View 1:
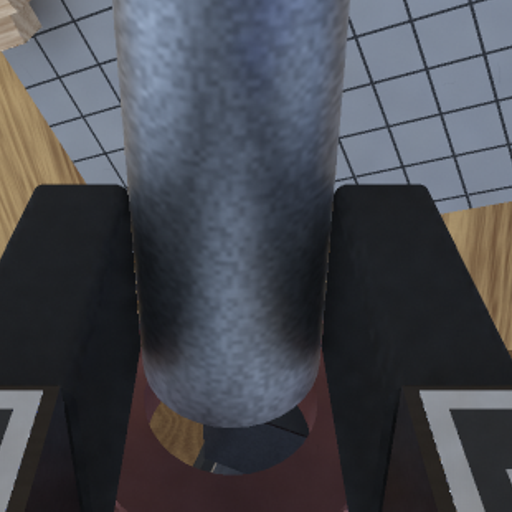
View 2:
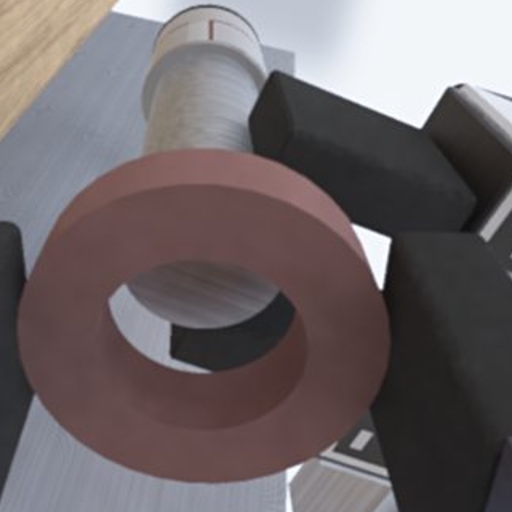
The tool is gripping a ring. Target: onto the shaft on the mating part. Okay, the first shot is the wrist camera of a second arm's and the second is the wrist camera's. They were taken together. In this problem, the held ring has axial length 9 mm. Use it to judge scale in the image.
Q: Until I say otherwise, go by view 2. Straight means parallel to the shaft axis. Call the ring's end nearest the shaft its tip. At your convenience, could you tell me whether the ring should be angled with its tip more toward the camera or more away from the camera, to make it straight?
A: Toward

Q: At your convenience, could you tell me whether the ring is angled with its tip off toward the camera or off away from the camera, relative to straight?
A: Away
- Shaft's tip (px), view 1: (231, 350)
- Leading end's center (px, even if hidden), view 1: (230, 392)
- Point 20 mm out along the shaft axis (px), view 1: (231, 454)
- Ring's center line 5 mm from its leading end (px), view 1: (229, 417)
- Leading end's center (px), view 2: (202, 298)
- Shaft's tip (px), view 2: (202, 261)
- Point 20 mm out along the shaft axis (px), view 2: (200, 376)
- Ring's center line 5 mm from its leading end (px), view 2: (201, 325)
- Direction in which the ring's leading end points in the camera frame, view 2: [0.06, -0.38, 0.92]
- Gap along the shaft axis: 8 mm
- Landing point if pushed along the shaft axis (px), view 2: (202, 261)
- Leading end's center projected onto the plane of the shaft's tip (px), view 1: (230, 350)
